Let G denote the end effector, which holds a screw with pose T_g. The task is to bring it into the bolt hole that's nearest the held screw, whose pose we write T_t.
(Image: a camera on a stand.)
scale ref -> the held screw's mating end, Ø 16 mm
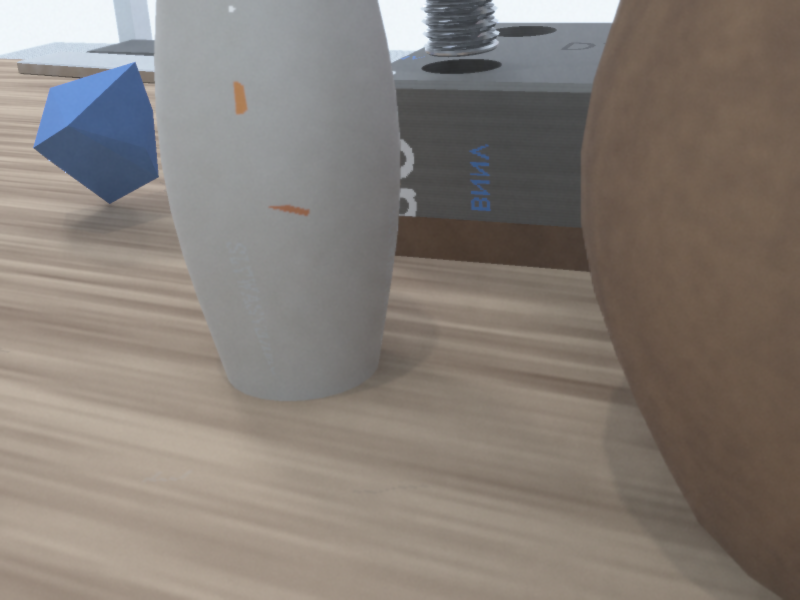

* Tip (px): [462, 49]
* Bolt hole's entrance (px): [461, 66]
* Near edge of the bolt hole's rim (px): [461, 73]
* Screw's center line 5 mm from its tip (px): [460, 25]
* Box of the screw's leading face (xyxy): [427, 42, 496, 57]
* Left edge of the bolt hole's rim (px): [421, 68]
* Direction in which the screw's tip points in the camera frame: [0.10, 0.91, 0.40]
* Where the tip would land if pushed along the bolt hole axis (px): [462, 64]
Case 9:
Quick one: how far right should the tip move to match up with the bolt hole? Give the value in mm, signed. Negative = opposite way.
0
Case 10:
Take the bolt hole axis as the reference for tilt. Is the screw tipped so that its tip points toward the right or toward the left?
Its tip points toward the right.
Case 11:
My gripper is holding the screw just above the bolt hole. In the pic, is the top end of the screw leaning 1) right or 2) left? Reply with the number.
2
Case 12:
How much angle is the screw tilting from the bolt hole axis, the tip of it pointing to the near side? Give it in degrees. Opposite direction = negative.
-2
